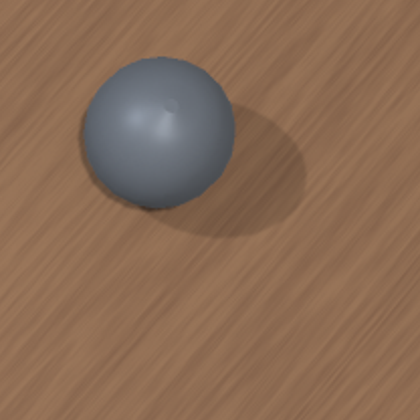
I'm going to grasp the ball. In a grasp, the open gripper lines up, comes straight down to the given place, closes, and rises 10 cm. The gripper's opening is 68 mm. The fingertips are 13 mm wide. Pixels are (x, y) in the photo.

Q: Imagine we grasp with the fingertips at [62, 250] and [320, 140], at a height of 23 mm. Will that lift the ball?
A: No.
